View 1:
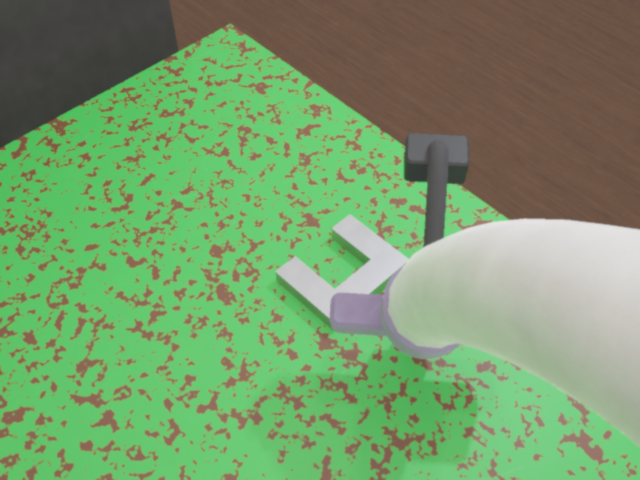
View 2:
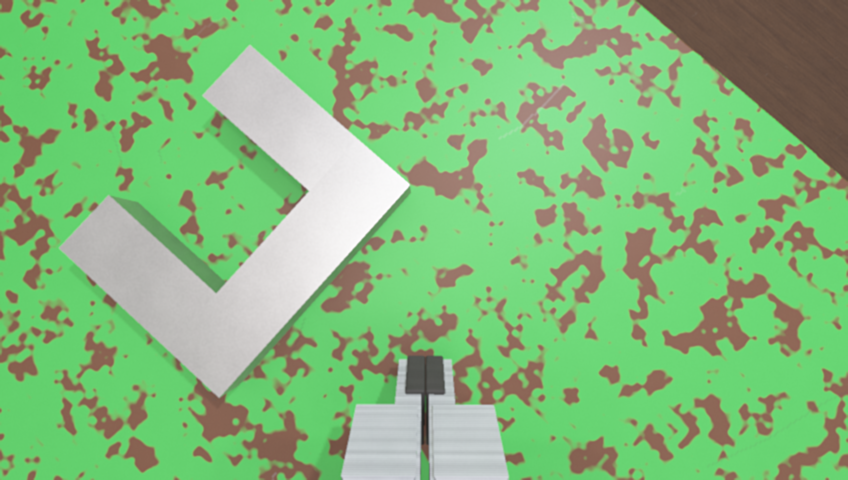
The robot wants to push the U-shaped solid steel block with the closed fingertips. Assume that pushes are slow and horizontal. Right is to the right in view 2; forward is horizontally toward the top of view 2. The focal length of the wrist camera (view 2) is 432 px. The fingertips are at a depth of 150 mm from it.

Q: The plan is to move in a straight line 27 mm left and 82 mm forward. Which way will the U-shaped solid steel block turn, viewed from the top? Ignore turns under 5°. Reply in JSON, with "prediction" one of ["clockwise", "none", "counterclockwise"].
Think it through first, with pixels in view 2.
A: The push goes from (425, 380) to (350, 149).
In view 2, it goes mostly up.
The center of mass is at (256, 230).
The push's line passes right of the center of mass.
Pushing up, right of the center of mass, turns it counterclockwise.
Answer: {"prediction": "counterclockwise"}

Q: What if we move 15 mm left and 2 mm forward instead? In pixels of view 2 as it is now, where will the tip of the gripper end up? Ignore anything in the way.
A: (381, 375)
